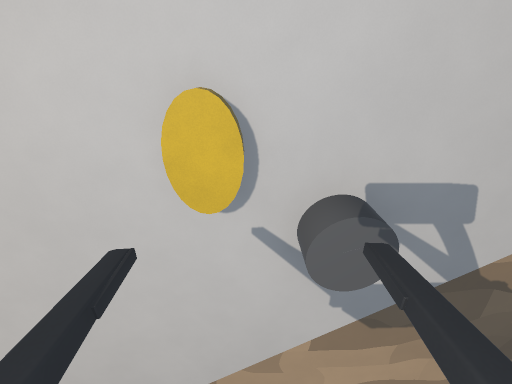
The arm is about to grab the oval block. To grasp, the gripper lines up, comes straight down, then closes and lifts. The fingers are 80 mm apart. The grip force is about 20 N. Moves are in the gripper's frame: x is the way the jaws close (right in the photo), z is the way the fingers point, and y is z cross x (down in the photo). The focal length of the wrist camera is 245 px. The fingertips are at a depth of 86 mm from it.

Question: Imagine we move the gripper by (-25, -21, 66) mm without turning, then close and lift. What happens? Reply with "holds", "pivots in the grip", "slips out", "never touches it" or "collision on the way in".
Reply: holds

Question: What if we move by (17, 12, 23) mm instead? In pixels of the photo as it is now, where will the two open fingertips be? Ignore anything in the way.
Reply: (199, 241) and (373, 237)

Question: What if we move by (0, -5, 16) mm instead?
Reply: (150, 218) and (348, 214)
